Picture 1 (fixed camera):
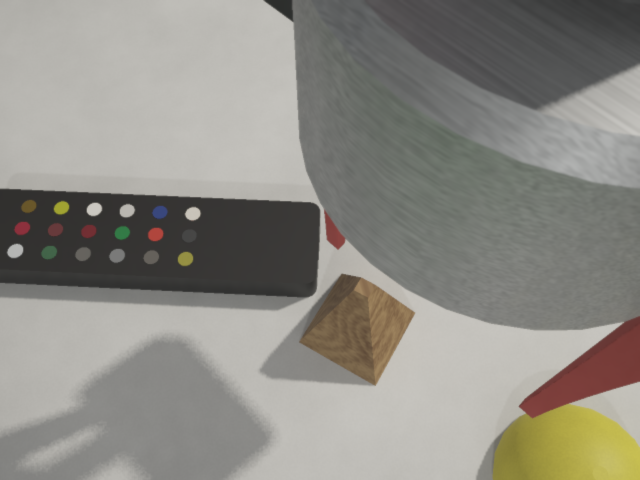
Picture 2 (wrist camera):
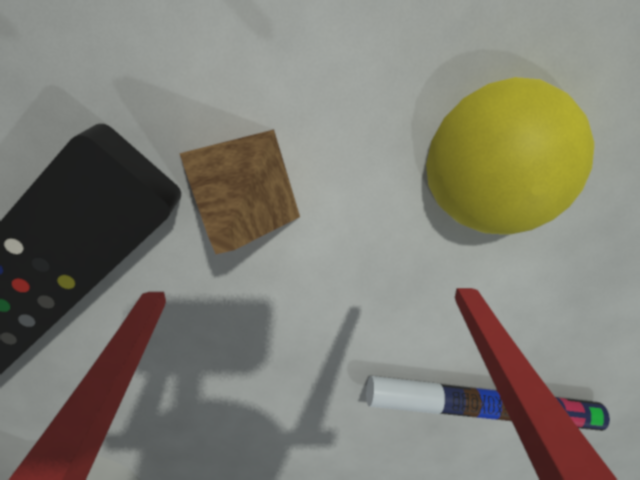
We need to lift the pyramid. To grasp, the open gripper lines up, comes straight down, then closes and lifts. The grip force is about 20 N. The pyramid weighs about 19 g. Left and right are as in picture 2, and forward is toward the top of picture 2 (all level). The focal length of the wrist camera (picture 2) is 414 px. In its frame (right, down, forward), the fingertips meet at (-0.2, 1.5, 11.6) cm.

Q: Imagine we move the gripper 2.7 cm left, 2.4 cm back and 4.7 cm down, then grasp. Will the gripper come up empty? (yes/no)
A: yes
